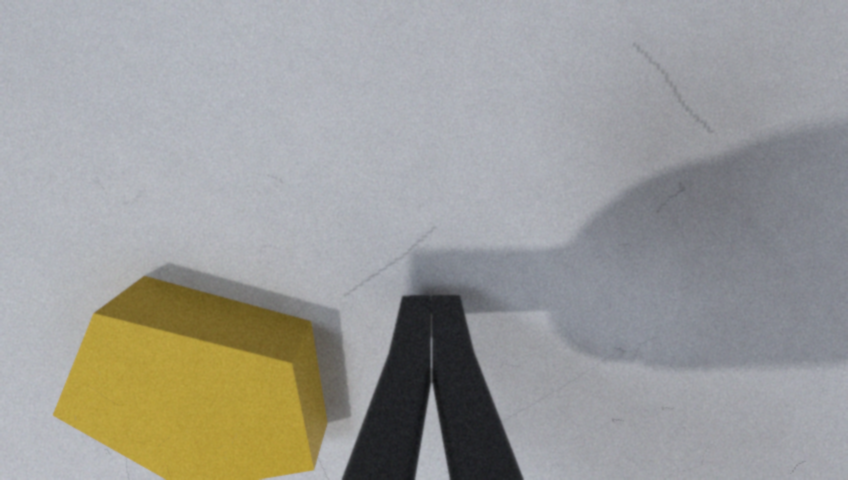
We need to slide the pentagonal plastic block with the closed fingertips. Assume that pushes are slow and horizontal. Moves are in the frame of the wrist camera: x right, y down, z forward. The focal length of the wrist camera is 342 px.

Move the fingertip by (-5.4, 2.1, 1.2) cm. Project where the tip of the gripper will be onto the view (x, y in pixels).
(259, 372)

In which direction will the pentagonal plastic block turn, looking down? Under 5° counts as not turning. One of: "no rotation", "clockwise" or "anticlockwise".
no rotation

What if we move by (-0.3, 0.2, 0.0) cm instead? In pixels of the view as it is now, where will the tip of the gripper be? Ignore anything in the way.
(419, 321)

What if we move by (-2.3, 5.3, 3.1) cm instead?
(366, 438)

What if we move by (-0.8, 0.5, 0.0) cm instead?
(403, 332)
